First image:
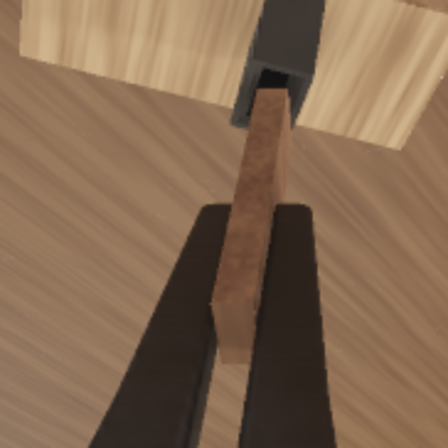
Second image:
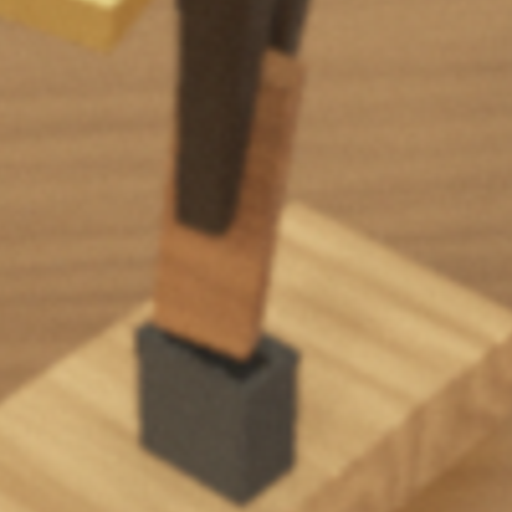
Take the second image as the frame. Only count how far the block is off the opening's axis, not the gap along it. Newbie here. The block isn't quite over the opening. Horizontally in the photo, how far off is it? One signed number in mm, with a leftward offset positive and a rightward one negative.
+2 mm

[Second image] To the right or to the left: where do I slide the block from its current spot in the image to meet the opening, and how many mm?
To the right, 2 mm

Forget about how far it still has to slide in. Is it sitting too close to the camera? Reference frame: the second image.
Yes

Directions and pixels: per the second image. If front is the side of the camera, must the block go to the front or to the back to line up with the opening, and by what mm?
To the back, 1 mm.

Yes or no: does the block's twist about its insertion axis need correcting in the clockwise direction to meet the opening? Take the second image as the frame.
Yes

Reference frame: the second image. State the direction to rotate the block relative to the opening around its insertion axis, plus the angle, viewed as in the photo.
clockwise, 18.6°

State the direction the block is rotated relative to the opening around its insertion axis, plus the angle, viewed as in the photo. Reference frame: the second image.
counterclockwise, 18.6°

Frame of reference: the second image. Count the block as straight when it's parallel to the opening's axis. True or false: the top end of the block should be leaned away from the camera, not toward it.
True

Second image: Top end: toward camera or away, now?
toward

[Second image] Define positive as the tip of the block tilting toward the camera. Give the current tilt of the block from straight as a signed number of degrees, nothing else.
-5.4

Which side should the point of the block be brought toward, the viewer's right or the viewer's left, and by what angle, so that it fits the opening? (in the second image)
The viewer's right, 5.8°

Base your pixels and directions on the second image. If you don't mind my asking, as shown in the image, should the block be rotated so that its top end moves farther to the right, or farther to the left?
Its top end should move 5.8° farther to the left.
